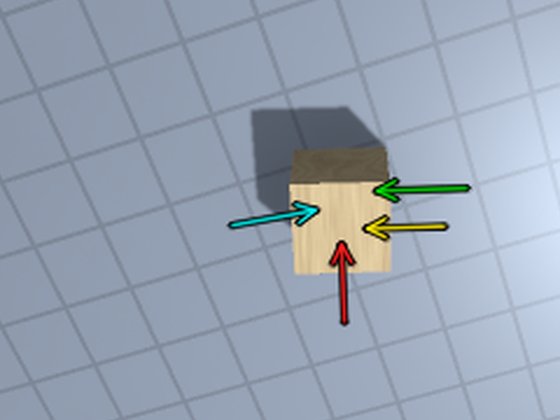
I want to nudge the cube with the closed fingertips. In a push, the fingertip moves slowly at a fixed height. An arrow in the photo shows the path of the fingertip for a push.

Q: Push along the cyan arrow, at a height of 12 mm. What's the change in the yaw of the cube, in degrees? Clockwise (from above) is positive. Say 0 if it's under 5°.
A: 0
